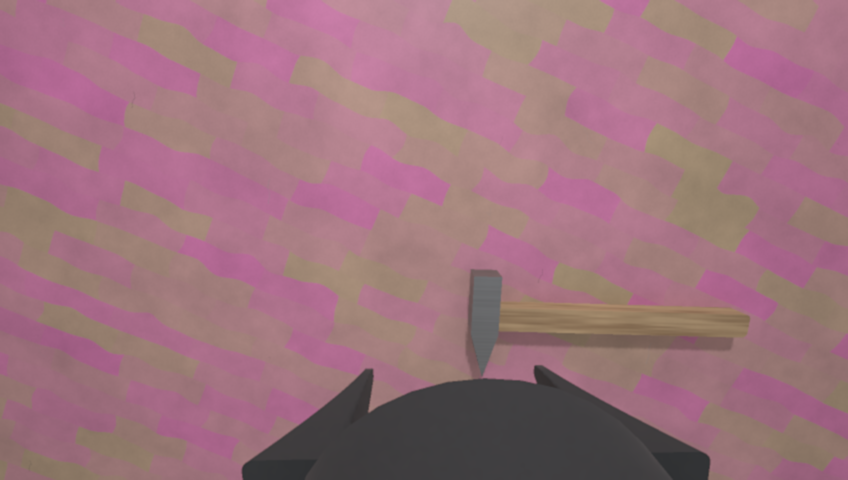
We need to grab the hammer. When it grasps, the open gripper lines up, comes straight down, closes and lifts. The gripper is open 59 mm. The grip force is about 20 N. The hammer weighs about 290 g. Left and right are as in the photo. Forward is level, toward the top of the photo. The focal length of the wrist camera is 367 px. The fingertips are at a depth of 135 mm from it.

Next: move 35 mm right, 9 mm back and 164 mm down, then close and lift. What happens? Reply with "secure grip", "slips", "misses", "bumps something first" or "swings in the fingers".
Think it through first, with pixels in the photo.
Open fingertips: (443, 274) and (516, 273)
Their height above the table: 10 mm
Way in: clear.
The fingers overlap it by 12 mm from their tips.
Width at the pads: 21 mm
Once gripped, the pads press on it head-on.
Weight: about 290 g
Center of mass: (502, 314), 37 mm horizontally from the middle of where it's gripped
The pads can hold that.
Answer: secure grip

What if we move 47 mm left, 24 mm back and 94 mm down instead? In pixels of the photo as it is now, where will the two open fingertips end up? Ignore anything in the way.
(319, 329) and (412, 327)

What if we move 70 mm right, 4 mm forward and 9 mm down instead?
(556, 350) and (707, 347)

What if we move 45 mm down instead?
(385, 323) and (506, 321)

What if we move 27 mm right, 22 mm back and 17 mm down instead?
(444, 398) and (582, 395)
